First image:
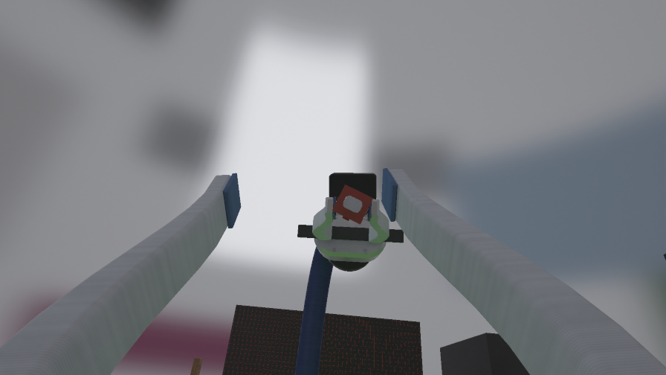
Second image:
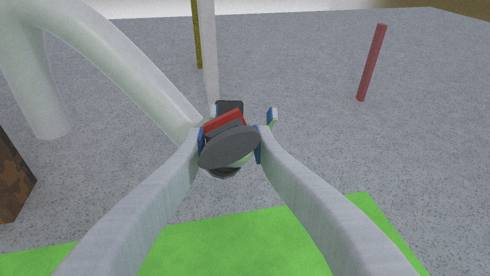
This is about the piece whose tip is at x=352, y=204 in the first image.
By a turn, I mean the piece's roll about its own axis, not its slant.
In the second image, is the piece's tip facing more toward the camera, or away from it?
away
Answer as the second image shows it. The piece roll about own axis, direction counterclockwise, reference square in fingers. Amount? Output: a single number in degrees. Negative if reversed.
+24
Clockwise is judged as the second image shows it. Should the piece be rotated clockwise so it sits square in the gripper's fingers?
yes
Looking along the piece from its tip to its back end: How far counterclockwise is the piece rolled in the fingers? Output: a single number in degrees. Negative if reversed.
-24
